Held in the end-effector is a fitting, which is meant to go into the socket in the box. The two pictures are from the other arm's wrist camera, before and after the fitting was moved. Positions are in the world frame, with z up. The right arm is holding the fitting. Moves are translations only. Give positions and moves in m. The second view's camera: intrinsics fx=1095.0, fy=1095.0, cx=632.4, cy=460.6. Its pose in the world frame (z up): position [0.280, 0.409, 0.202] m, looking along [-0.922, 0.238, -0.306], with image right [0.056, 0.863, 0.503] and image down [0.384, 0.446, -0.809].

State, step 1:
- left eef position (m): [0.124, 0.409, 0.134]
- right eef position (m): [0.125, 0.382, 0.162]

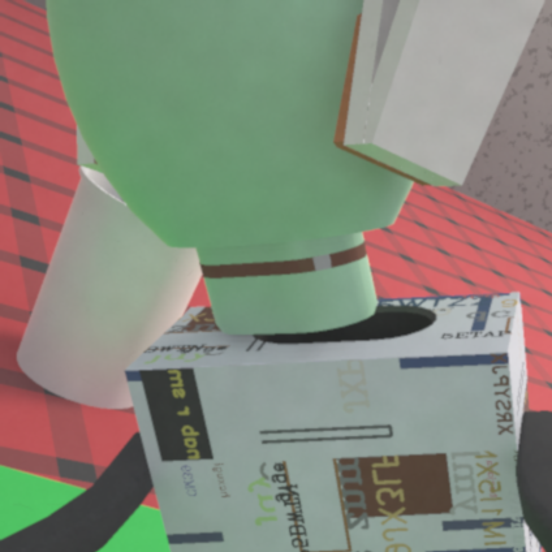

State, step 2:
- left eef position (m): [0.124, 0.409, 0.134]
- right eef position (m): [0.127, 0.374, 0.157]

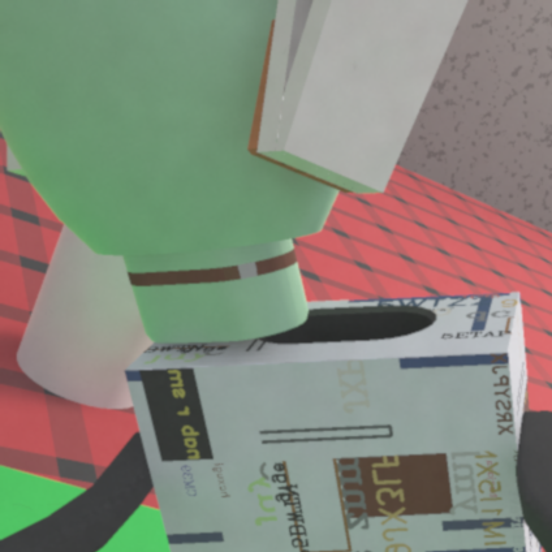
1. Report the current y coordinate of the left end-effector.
0.409

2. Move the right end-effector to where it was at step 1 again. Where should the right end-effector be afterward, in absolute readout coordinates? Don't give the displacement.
[0.125, 0.382, 0.162]

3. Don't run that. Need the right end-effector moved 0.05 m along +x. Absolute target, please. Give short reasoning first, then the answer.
Now at [0.127, 0.374, 0.157]
Move by [0.050, 0.000, 0.000]
x: 0.127 + 0.050 = 0.177
y: 0.374 + 0.000 = 0.374
z: 0.157 + 0.000 = 0.157
So: [0.177, 0.374, 0.157]
